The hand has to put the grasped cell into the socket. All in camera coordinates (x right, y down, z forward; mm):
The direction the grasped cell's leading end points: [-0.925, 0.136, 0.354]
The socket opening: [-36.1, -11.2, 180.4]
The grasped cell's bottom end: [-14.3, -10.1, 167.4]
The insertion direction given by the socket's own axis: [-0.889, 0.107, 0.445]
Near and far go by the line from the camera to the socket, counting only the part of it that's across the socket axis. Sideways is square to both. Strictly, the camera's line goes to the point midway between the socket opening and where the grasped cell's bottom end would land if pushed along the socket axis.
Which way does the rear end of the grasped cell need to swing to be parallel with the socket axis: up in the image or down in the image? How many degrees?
Down, 0.9°

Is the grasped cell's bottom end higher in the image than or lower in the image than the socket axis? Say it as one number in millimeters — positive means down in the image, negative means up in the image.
+3.4

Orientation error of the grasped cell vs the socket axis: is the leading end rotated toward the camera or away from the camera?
Toward

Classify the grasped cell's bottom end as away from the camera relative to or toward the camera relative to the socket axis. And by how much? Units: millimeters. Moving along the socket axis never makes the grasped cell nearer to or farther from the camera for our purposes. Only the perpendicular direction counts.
Toward, 2.4 mm
